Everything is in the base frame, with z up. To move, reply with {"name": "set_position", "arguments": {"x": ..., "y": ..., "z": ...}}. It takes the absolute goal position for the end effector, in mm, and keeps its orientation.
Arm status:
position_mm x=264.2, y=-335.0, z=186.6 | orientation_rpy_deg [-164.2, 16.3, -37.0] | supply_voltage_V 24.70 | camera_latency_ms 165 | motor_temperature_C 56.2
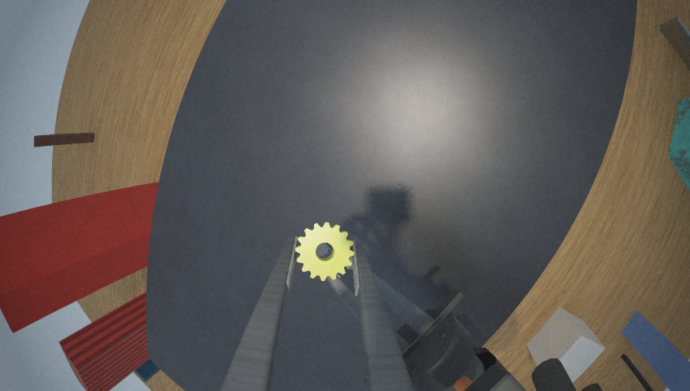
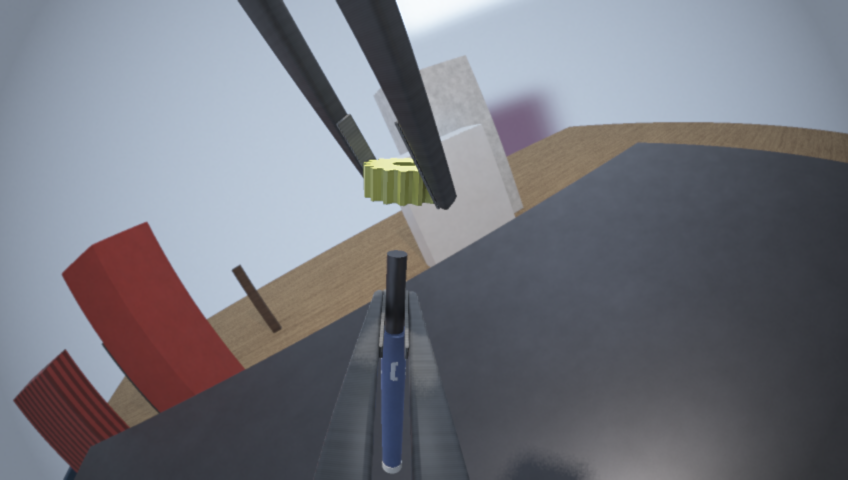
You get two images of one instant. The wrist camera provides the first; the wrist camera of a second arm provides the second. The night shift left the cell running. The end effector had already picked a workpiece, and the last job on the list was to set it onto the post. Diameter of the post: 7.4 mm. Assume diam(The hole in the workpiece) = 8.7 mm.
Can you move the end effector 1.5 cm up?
{"name": "set_position", "arguments": {"x": 264.2, "y": -335.0, "z": 201.6}}
